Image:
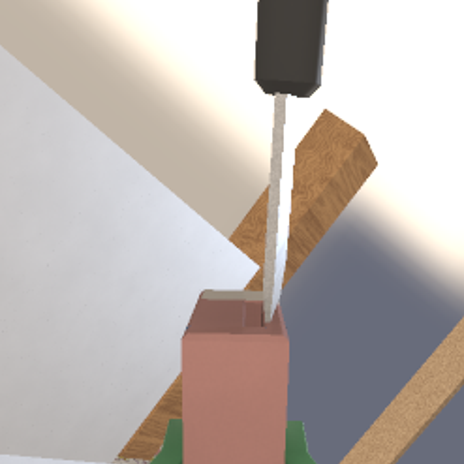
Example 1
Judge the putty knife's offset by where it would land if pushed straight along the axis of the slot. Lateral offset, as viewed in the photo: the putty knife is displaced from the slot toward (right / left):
Right
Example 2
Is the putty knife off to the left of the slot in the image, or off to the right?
It's off to the right.
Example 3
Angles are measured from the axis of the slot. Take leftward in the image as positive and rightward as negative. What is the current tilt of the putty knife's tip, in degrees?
2°
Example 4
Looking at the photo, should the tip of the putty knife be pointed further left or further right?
It should be pointed further right.
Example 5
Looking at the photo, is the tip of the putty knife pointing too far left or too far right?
It's pointing too far left.
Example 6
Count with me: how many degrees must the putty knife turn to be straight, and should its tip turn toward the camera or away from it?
5 degrees, toward the camera.
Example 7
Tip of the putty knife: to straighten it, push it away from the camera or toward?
Toward
